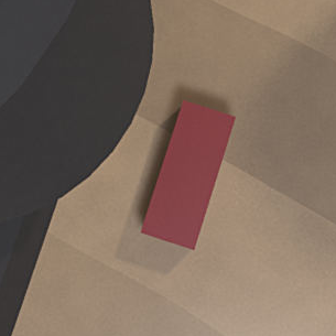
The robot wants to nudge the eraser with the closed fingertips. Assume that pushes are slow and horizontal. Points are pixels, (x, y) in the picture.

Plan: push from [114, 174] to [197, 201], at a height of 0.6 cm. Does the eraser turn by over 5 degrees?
Yes.
